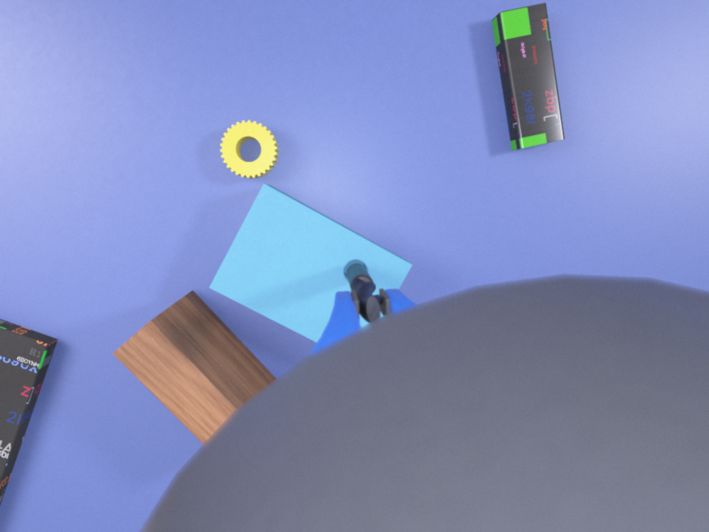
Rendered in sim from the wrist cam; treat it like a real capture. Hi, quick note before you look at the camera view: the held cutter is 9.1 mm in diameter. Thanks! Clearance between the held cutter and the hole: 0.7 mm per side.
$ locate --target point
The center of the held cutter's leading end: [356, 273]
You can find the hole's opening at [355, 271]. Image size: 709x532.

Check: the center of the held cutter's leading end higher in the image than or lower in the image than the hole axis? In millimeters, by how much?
0 mm
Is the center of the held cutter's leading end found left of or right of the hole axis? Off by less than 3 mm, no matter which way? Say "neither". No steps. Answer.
neither
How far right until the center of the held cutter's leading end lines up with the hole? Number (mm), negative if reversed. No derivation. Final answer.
0
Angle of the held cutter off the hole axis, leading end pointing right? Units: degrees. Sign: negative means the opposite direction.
0
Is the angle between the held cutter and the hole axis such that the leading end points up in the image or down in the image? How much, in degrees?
0°
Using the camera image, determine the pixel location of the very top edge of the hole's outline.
[355, 260]
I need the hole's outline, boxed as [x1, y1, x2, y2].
[344, 260, 367, 282]
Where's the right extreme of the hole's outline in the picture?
[367, 271]
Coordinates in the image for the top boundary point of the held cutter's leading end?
[356, 265]
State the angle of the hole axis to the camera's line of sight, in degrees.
10°
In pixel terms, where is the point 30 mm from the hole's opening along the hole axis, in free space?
[361, 283]
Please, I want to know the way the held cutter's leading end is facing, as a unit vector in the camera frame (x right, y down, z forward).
[-0.07, -0.14, 0.99]
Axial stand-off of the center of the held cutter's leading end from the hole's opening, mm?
Can't tell exactly when looking along the axis: roughly 0 to 8 mm. A look from the side would help.
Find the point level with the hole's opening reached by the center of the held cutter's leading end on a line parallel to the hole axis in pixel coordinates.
[355, 271]
